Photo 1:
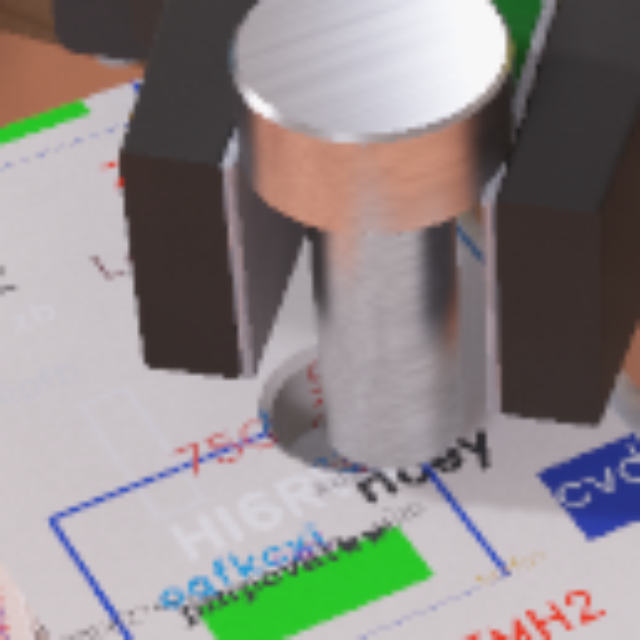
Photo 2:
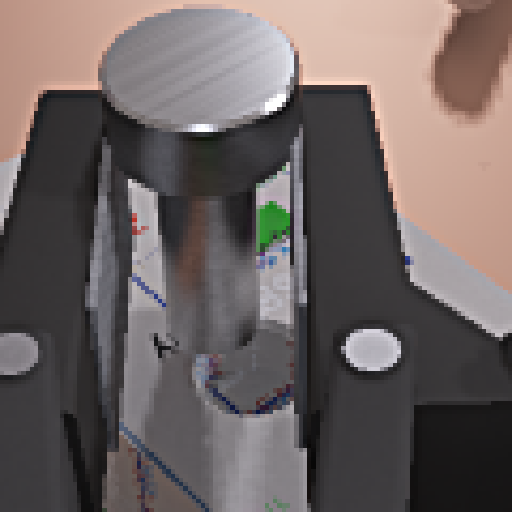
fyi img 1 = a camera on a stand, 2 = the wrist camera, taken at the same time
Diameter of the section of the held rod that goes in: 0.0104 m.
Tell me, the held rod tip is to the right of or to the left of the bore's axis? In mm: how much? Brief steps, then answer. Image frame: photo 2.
Tip at [213, 320], bore at [251, 365]
Gap along the axis ≈ 3.2 mm
Pushed straight in, it lands at [215, 338]
Its miss has a component of 34.7 px to the left
Scale that way ≈ 8.94 px/mm
Offset = 34.7 / 8.94 = 3.9 mm
=> Left, 3.9 mm
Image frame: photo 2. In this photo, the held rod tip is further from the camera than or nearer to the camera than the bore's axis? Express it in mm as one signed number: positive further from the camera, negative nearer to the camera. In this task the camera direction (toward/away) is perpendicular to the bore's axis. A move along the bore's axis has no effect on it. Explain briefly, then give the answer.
Photo 2: tip at [213, 320], bore at [251, 365]
Photo 1: tip at [393, 419], bore at [354, 403]
Let g be the gap along the axis, d the offset away from photo 2's camera, and s the offset to the right in photo 2
s ≈ -3.9 mm
In photo 2 it looks 5.3 mm out along the axis: 0.64 g + 0.77 d + 0.01 s = 5.3
In photo 1 it looks -1.3 mm out along the axis: 0.7 g - 0.69 d + 0.16 s = -1.3
Solving: g = 3.2 mm, d = 4.3 mm
=> 4.3
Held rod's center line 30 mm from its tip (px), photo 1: [375, 115]
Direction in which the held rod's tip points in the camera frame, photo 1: [-0.03, 0.70, 0.71]
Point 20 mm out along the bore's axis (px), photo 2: [246, 239]
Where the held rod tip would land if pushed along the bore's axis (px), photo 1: [395, 449]
